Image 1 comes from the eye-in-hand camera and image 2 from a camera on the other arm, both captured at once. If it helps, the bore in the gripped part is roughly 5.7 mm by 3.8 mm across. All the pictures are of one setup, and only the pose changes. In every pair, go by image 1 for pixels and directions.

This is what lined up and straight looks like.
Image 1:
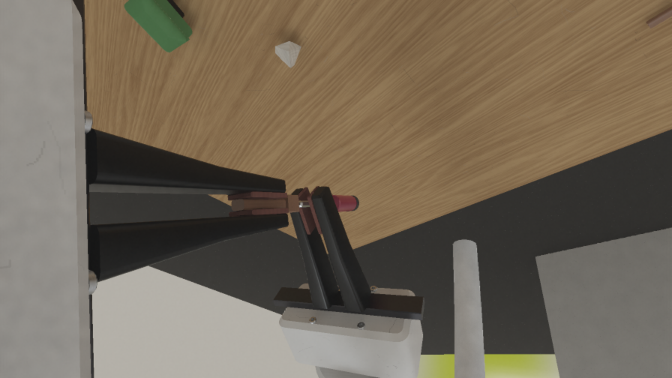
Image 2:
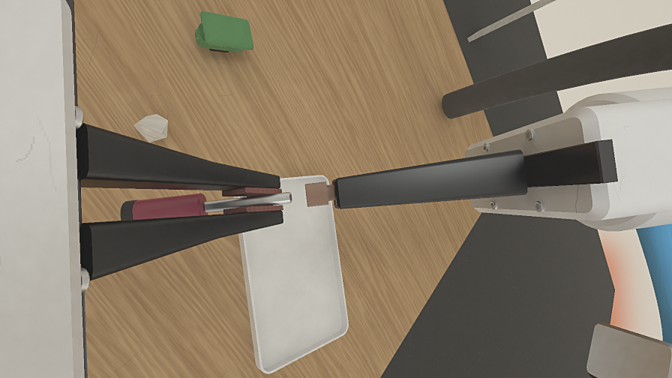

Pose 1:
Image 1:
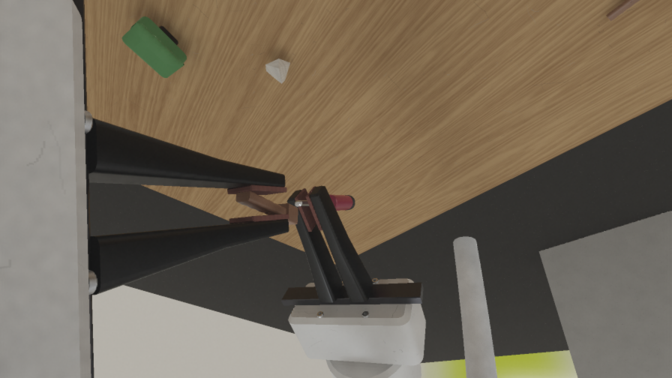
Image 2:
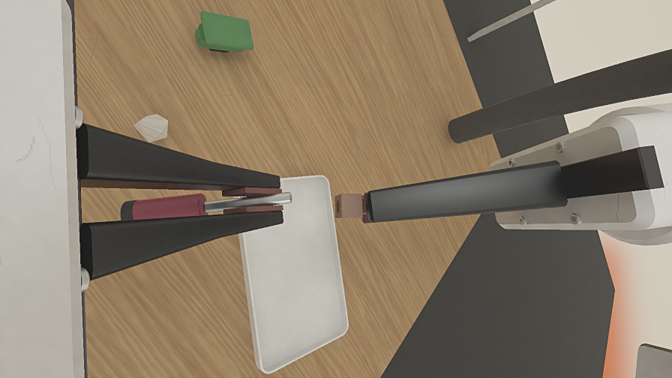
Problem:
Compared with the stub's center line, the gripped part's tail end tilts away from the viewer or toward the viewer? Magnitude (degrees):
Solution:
toward, 5°

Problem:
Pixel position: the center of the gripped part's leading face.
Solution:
(289, 216)

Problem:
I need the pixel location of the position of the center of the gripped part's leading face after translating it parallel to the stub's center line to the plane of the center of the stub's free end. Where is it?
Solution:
(309, 215)

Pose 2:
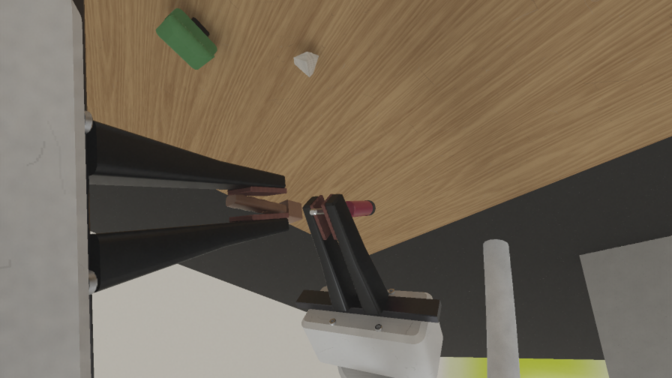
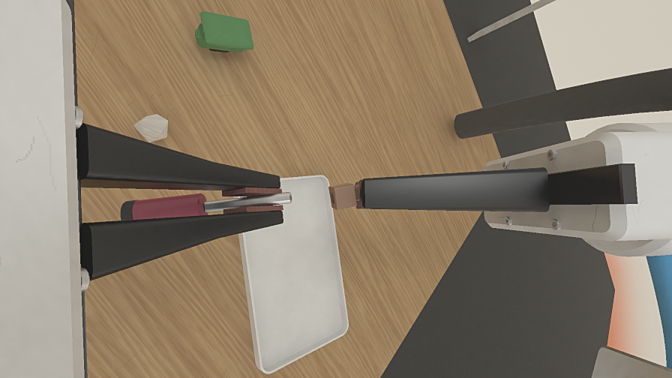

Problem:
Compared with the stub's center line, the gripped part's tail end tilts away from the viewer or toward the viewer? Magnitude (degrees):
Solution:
away, 6°

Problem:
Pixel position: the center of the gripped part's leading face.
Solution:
(295, 213)

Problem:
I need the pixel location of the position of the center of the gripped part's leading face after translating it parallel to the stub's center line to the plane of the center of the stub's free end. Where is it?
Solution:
(316, 212)

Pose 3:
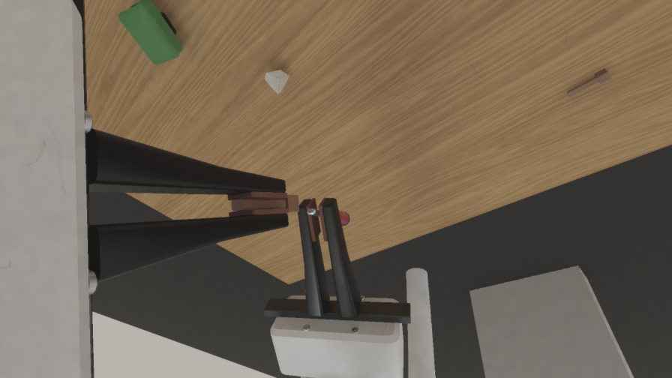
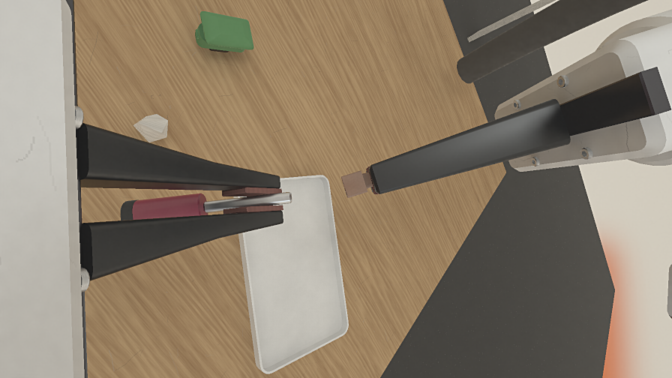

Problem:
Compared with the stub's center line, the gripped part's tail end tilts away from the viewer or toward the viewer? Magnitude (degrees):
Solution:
away, 9°

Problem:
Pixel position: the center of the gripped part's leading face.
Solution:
(290, 204)

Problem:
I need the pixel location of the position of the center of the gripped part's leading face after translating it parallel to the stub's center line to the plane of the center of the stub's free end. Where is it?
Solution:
(307, 208)

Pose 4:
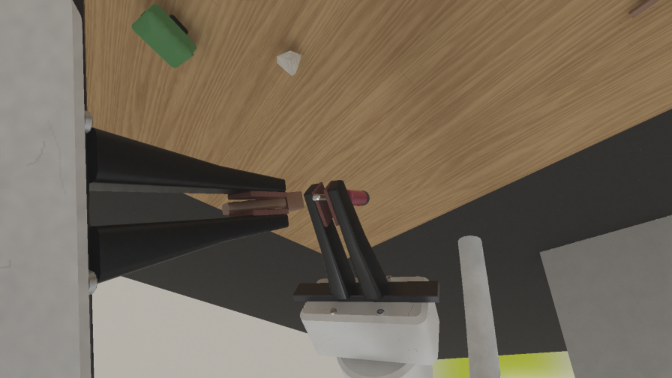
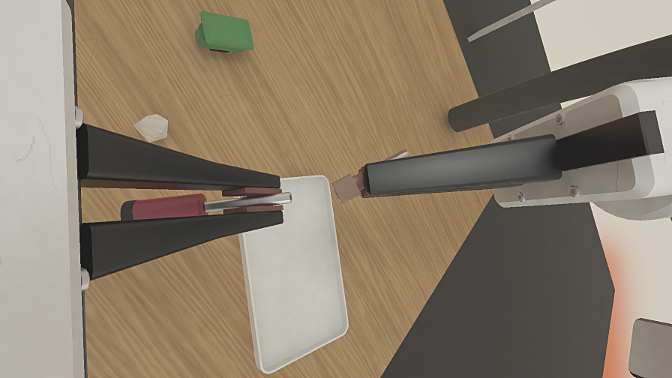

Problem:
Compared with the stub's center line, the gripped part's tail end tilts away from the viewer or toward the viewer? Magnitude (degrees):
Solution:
away, 20°

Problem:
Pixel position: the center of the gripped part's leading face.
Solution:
(297, 201)

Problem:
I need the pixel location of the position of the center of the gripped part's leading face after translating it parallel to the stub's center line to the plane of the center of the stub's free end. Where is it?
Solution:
(317, 201)
